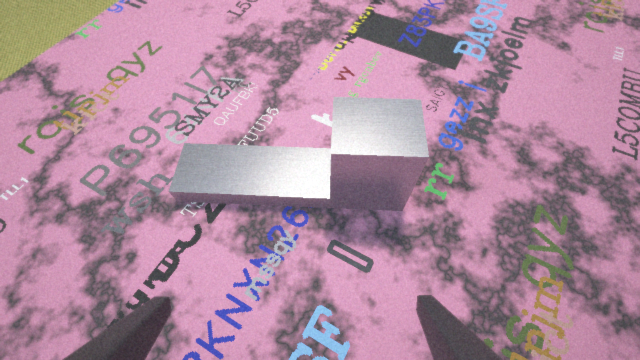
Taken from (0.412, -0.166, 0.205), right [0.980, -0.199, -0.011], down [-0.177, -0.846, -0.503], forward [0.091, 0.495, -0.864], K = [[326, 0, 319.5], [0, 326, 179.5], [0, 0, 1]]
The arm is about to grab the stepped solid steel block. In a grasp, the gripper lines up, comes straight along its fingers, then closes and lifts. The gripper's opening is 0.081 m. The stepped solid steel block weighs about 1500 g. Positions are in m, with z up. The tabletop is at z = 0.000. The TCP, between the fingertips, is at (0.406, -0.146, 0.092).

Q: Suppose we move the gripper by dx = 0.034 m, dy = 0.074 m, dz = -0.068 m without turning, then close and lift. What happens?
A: A finger hits the stepped solid steel block on the way in.

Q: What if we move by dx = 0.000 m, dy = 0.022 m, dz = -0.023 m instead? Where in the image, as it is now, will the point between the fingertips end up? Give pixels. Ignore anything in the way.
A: (289, 259)

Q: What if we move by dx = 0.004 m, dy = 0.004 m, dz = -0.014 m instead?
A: (306, 296)
